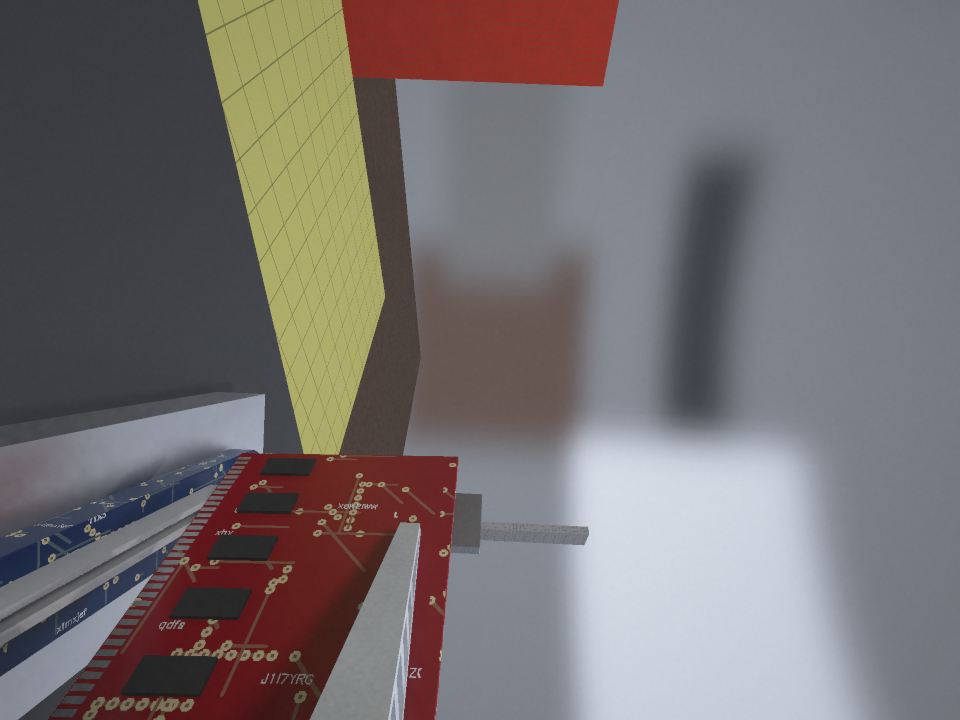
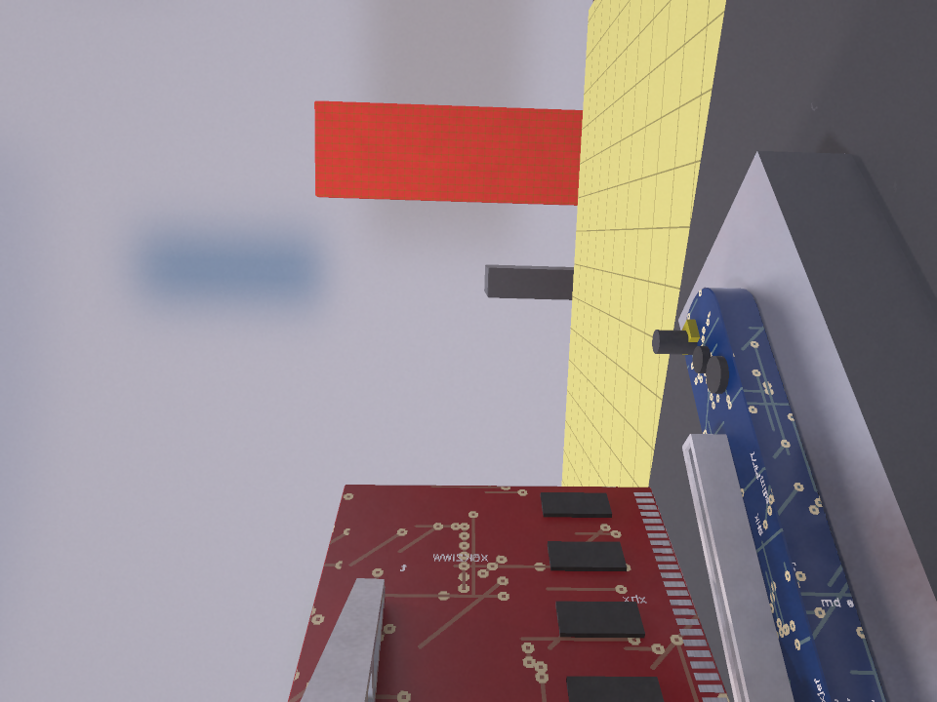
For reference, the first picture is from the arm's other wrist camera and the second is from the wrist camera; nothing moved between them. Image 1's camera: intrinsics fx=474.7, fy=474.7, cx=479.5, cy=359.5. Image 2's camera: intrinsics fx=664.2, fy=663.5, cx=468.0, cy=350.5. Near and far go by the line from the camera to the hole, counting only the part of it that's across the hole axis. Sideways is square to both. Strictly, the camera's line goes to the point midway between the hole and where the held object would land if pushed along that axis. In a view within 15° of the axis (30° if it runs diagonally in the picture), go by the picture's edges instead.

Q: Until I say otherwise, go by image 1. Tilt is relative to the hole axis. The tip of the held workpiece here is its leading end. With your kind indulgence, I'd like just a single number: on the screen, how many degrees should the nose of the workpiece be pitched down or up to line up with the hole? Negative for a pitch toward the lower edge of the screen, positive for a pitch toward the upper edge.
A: +2°
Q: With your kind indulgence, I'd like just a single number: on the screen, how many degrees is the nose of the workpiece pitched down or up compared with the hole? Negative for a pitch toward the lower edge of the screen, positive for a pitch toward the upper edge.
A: -2°
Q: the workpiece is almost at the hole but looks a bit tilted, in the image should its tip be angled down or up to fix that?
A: its tip should be angled up.
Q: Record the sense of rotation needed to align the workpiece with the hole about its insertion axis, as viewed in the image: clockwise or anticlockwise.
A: clockwise
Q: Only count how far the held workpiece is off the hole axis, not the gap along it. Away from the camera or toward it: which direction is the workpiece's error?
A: Away from the camera.
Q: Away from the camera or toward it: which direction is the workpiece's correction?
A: Toward the camera.
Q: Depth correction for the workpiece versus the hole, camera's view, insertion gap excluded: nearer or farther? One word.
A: nearer
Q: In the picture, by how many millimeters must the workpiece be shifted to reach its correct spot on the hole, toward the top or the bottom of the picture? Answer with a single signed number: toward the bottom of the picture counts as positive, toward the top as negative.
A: -1 mm
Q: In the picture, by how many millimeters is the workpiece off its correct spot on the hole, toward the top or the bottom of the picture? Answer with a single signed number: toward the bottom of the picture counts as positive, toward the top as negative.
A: +1 mm
